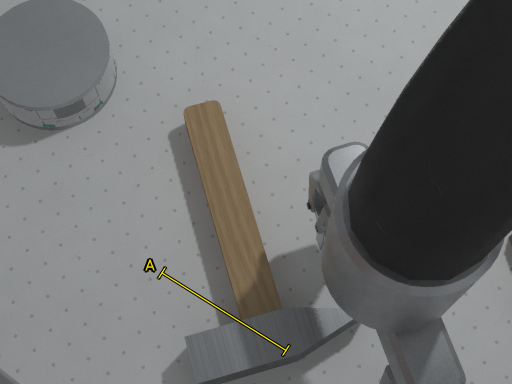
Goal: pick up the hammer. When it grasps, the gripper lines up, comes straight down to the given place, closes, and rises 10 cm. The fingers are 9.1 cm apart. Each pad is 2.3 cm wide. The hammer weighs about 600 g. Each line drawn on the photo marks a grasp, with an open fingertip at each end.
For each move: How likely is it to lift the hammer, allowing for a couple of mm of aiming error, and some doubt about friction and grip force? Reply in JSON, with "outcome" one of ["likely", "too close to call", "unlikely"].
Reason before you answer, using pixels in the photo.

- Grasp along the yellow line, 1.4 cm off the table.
Open fingertips: (161, 272) and (285, 350)
Way in: a finger hits the hammer at (299, 353).
Answer: {"outcome": "unlikely"}
